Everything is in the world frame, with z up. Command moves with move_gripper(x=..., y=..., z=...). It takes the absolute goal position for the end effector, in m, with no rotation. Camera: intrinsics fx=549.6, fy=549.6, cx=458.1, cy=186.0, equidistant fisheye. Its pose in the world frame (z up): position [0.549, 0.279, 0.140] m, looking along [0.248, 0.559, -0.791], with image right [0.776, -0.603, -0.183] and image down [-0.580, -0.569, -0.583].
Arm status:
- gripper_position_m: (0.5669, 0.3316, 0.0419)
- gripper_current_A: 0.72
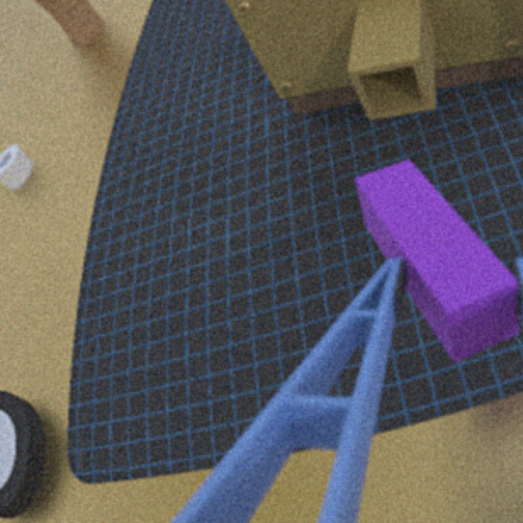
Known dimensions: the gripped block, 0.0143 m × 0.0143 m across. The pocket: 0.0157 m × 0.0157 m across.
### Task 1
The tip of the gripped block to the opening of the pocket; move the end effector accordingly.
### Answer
move_gripper(x=0.5871, y=0.3580, z=0.0451)
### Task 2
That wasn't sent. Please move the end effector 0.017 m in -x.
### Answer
move_gripper(x=0.5499, y=0.3316, z=0.0419)
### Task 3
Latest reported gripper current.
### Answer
0.72 A
